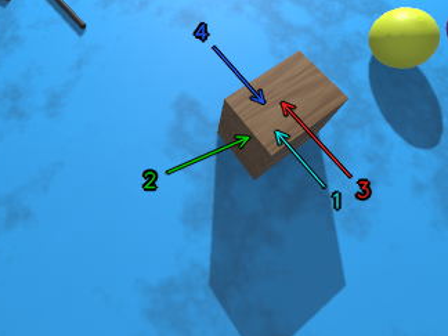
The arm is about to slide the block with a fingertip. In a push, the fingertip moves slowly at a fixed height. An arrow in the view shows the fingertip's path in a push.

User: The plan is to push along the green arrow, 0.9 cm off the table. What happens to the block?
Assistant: It slides along with almost no turn.
